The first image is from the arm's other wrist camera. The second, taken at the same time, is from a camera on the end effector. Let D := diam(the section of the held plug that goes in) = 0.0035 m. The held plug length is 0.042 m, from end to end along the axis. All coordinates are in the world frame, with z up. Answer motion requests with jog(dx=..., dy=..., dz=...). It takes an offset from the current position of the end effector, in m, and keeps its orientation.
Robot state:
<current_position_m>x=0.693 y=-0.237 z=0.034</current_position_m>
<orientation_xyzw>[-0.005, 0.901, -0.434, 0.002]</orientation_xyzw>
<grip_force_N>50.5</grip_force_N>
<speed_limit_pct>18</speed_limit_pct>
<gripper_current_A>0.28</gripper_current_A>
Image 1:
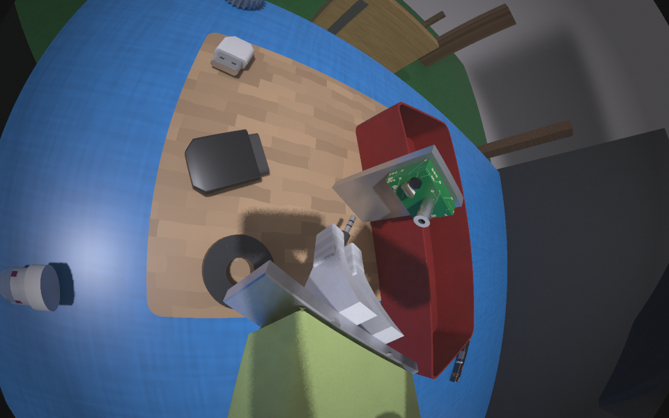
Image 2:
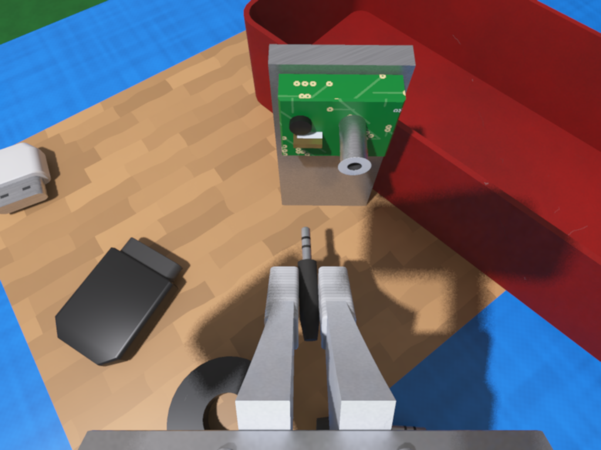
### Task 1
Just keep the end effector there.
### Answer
jog(dx=0.000, dy=0.000, dz=0.000)
